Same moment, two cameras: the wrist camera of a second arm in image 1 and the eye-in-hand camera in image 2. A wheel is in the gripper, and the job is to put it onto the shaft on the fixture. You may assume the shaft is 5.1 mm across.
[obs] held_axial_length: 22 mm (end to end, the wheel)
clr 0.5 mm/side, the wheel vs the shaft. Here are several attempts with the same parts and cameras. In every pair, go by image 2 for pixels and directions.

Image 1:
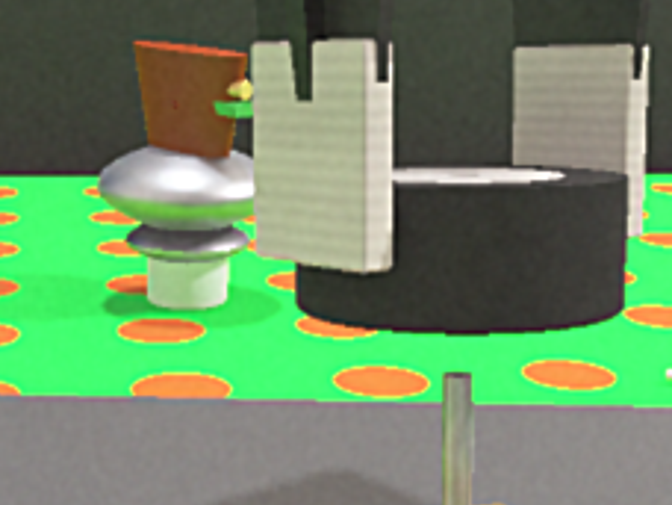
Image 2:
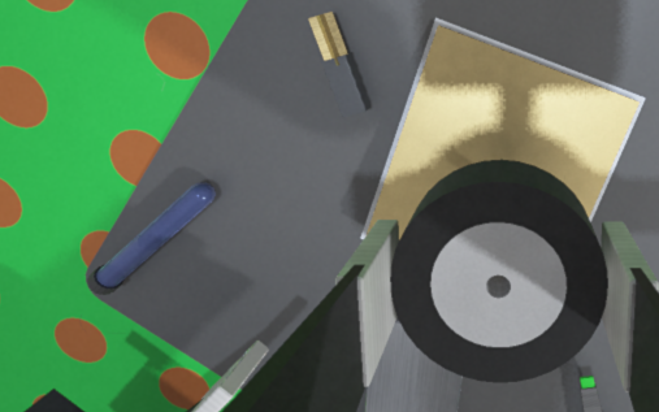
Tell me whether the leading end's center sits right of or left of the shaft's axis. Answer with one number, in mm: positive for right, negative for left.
0.0
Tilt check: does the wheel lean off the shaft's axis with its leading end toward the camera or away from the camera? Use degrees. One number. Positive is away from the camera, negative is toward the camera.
0.0
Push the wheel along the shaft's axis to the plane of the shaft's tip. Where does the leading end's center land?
(501, 233)
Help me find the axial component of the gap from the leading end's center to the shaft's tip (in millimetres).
11.3

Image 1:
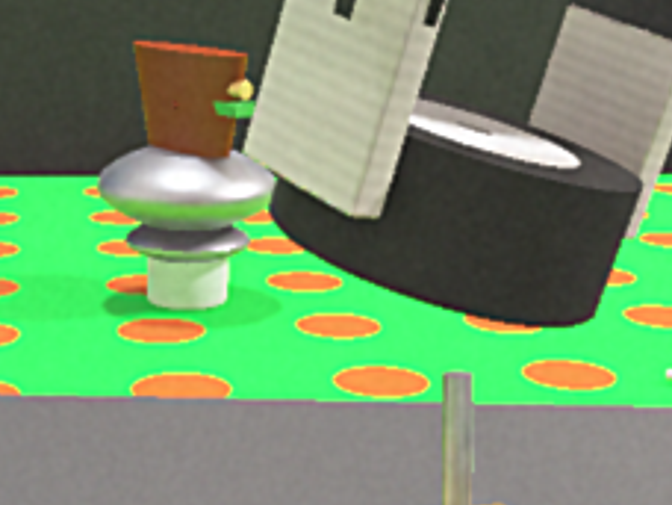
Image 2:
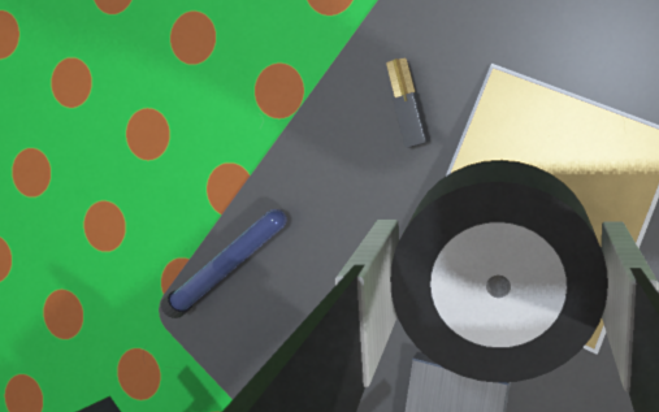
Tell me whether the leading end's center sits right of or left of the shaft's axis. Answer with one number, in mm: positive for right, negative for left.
-9.8
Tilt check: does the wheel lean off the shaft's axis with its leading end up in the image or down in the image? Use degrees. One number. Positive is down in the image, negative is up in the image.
-17.1
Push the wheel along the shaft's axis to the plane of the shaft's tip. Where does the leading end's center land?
(510, 240)
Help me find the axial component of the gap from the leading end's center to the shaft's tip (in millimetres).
20.2

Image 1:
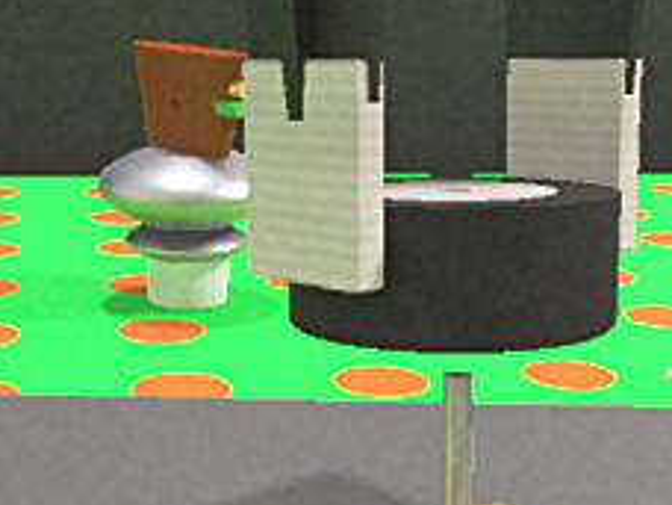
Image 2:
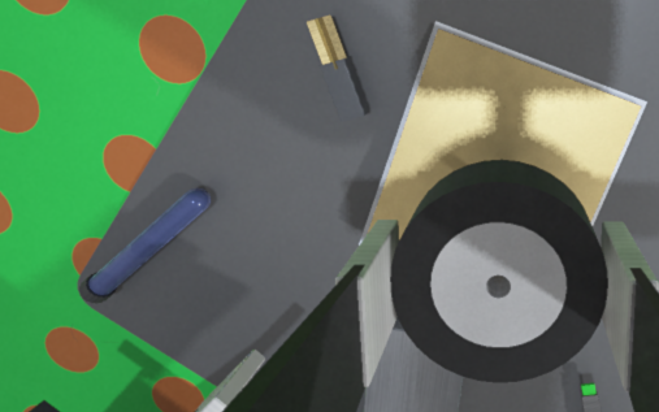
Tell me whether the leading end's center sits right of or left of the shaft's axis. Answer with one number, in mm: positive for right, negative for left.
-0.8
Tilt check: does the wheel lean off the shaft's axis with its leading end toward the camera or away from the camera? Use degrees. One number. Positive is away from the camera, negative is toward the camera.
-0.5
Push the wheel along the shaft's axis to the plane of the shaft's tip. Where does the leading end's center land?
(501, 237)
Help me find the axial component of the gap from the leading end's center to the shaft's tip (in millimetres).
8.8

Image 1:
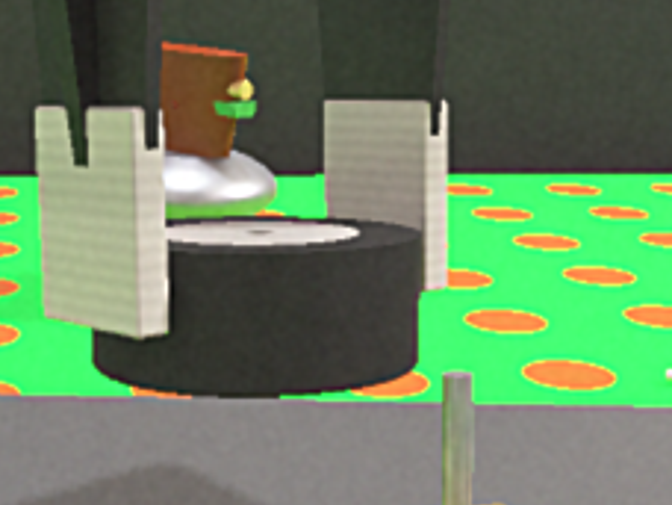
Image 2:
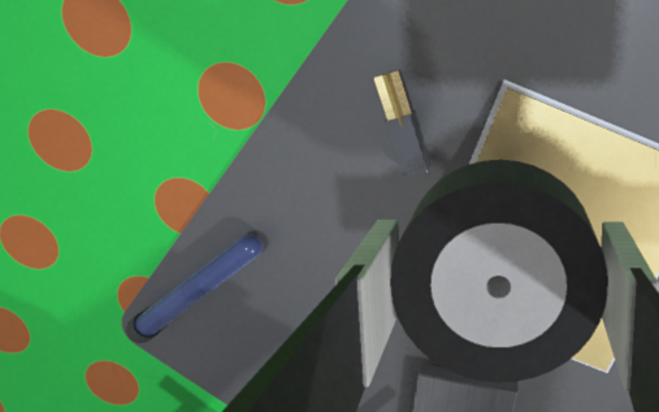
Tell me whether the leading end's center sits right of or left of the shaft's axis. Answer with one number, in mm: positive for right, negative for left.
-21.0
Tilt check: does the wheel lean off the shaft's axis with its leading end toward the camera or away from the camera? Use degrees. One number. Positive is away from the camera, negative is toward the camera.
-0.3
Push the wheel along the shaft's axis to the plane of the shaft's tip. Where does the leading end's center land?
(500, 245)
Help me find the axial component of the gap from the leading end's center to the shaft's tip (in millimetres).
2.0
